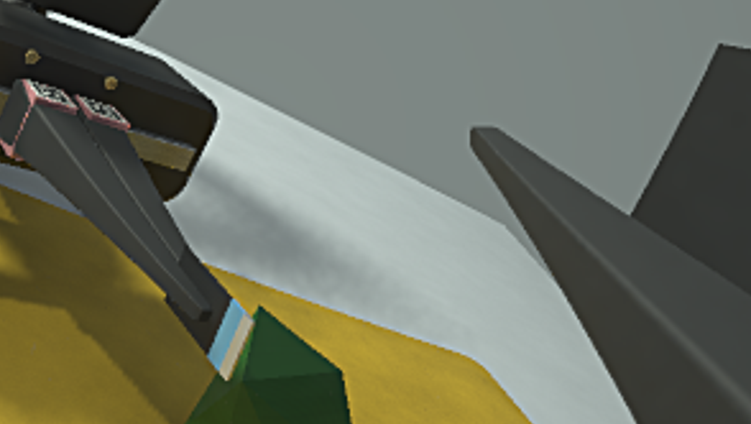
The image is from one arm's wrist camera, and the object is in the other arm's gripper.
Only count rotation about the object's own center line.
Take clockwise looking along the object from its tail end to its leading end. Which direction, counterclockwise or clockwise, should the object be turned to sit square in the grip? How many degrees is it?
7 deg counterclockwise
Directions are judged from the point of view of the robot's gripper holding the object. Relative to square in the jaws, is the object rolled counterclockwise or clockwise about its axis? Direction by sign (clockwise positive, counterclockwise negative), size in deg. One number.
+7
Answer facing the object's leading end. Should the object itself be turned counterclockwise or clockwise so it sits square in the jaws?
Clockwise
